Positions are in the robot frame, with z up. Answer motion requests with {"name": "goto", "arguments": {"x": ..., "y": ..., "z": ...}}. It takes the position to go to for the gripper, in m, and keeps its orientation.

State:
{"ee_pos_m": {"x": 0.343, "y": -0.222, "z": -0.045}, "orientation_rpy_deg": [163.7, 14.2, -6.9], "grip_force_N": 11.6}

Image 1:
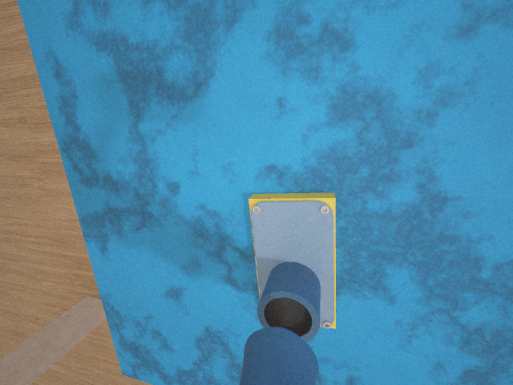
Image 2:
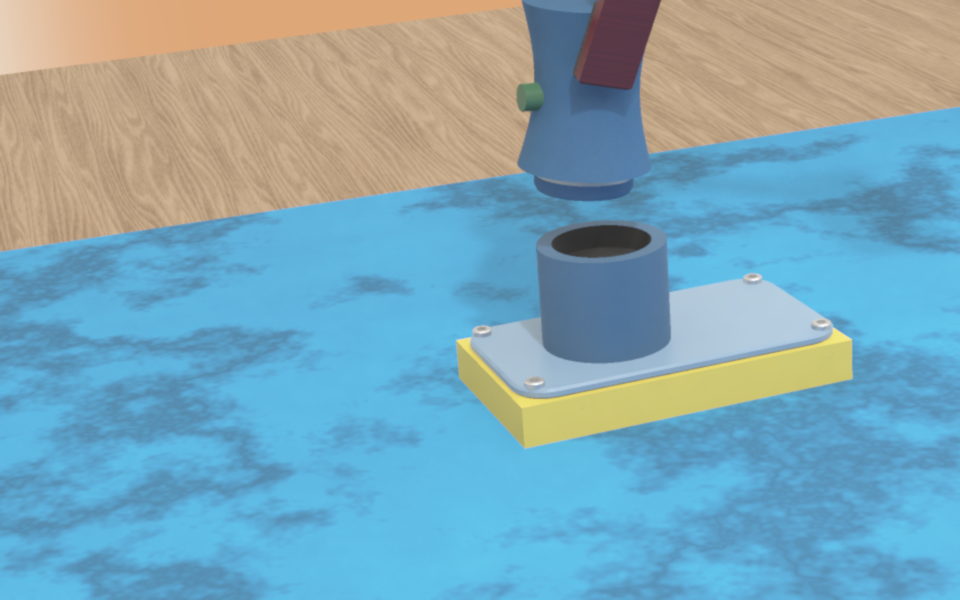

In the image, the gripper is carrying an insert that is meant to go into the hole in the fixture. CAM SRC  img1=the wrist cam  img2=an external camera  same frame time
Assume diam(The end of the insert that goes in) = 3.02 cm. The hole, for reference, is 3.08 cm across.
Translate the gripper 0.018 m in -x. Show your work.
Now at {"x": 0.343, "y": -0.222, "z": -0.045}
Move by {"x": -0.018, "y": 0.000, "z": 0.000}
x: 0.343 - 0.018 = 0.325
y: -0.222 + 0.000 = -0.222
z: -0.045 + 0.000 = -0.045
Answer: {"name": "goto", "arguments": {"x": 0.325, "y": -0.222, "z": -0.045}}
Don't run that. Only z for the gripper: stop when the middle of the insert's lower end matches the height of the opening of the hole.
{"name": "goto", "arguments": {"x": 0.343, "y": -0.222, "z": -0.063}}
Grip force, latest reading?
11.6 N
